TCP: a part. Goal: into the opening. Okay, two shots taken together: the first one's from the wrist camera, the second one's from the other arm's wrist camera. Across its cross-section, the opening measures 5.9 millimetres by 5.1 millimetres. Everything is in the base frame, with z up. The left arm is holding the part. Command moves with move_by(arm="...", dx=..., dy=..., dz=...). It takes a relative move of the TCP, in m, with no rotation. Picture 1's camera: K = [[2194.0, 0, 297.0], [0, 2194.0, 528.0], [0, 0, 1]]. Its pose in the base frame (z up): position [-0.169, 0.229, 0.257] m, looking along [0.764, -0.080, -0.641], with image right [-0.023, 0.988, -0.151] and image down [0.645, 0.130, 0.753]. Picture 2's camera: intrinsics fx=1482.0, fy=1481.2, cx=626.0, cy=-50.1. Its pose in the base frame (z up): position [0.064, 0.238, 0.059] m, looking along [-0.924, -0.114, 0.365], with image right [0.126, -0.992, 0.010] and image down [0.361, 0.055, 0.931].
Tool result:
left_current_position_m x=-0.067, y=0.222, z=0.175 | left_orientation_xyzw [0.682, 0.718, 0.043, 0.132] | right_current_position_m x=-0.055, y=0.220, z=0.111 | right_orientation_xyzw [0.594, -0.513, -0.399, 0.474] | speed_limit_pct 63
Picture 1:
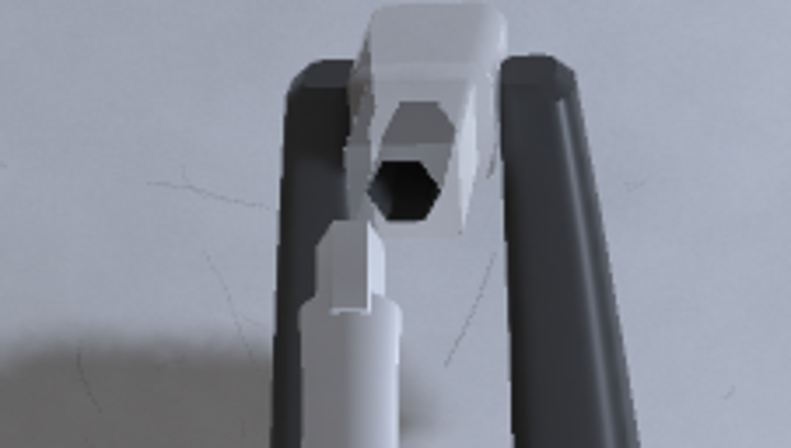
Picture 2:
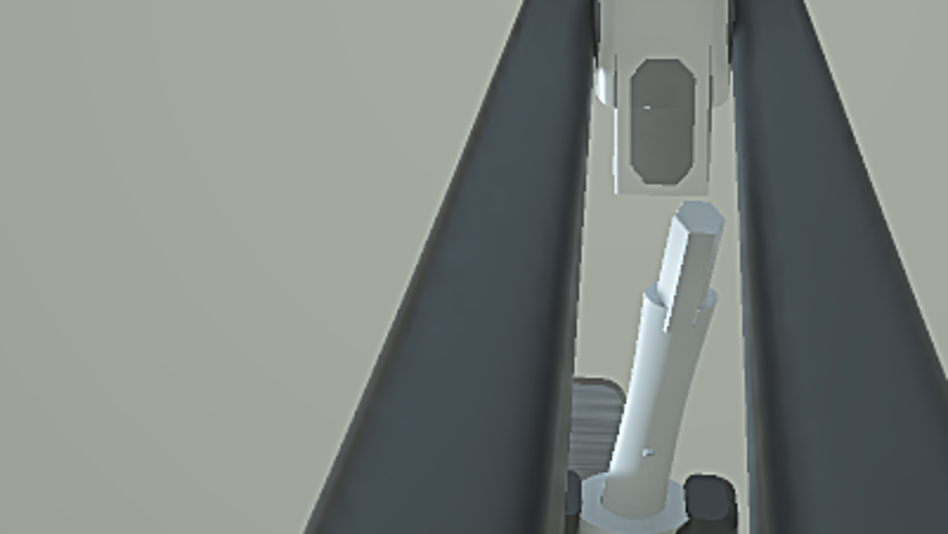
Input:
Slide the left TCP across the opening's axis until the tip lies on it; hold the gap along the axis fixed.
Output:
move_by(arm="left", dx=-0.003, dy=0.003, dz=-0.001)
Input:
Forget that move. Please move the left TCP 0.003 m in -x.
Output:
move_by(arm="left", dx=-0.003, dy=0.000, dz=0.000)
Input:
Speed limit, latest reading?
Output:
63%
